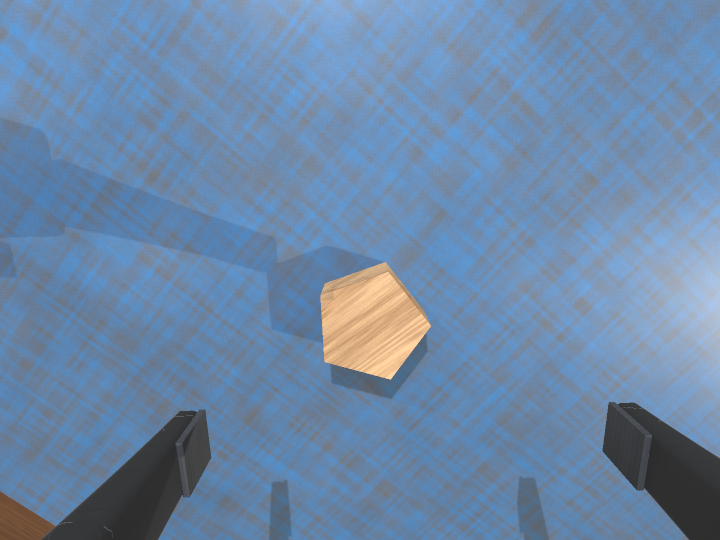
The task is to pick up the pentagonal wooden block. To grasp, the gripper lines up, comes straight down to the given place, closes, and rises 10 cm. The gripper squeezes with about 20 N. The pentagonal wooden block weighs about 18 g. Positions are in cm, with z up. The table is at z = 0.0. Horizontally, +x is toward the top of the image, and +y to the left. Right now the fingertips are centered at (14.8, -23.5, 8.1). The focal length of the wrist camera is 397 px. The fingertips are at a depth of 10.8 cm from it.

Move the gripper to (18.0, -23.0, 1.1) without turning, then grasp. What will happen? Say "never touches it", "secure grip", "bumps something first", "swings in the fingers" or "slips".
slips

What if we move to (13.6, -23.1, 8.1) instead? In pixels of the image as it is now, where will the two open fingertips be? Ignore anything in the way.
(198, 469) and (584, 462)
